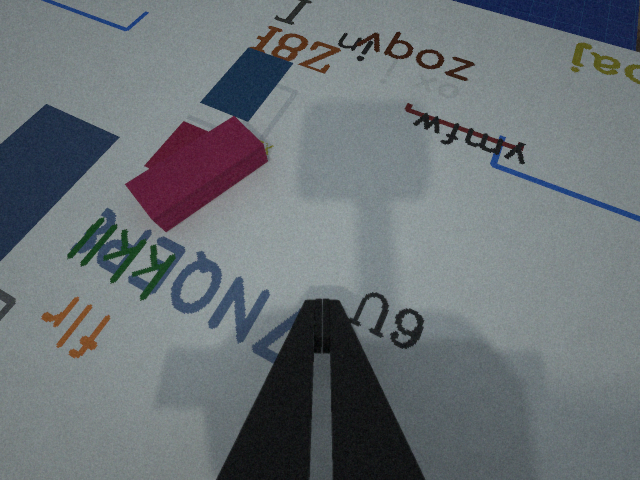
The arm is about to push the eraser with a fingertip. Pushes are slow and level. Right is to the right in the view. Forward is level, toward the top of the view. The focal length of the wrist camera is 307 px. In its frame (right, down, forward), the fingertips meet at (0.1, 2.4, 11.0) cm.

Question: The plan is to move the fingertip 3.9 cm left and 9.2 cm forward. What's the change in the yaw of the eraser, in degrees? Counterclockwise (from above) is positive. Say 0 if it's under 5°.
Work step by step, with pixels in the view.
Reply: The push goes from (322, 306) to (240, 113).
In the view, it goes mostly up.
The center of mass is at (201, 172).
The push's line passes right of the center of mass.
Pushing up, right of the center of mass, turns it counterclockwise.
Answer: 41

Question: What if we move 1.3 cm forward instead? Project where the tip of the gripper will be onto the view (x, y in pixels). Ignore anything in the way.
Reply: (322, 271)

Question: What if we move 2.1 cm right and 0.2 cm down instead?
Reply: (380, 307)

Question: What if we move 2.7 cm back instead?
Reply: (322, 391)

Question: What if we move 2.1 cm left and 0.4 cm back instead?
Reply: (263, 319)

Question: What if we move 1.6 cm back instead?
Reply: (322, 355)

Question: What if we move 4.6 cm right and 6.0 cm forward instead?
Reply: (428, 168)

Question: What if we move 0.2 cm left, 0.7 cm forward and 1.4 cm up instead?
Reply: (315, 277)
